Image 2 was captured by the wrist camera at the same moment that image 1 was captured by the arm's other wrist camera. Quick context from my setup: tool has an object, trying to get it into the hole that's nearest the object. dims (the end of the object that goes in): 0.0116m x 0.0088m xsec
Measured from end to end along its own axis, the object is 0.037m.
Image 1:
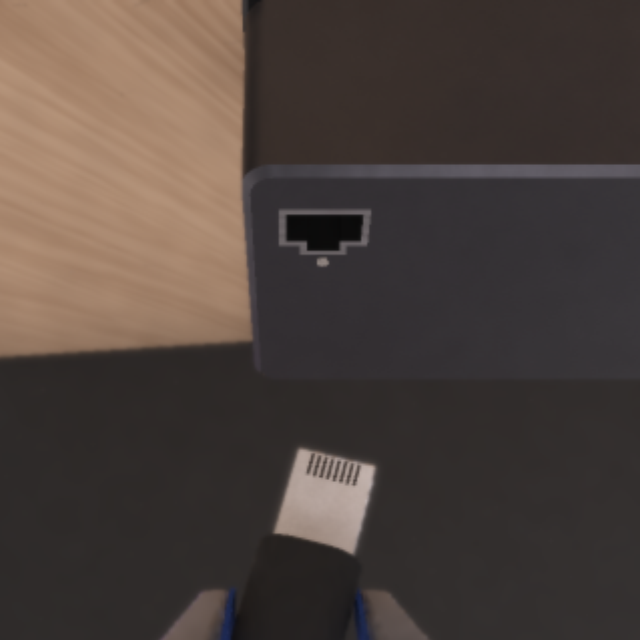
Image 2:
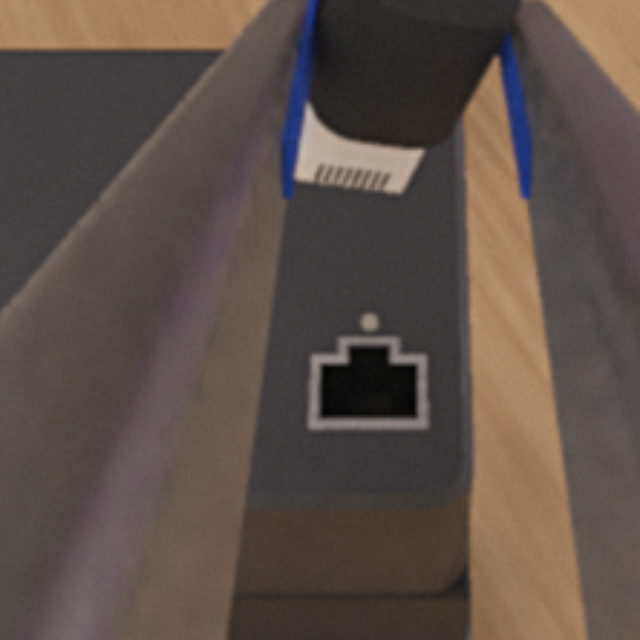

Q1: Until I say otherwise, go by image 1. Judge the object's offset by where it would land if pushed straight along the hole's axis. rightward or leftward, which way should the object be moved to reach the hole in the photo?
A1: leftward

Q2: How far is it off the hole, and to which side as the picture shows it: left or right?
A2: 1 mm to the right

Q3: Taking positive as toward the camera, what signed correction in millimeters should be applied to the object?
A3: +11 mm

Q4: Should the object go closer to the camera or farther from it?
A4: Closer

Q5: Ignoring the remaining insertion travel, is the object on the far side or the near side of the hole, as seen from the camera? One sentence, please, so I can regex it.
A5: It is on the far side.

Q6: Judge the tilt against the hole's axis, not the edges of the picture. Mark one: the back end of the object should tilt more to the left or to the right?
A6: right

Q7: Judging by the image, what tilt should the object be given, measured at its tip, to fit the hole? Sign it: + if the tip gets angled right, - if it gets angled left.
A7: -15°
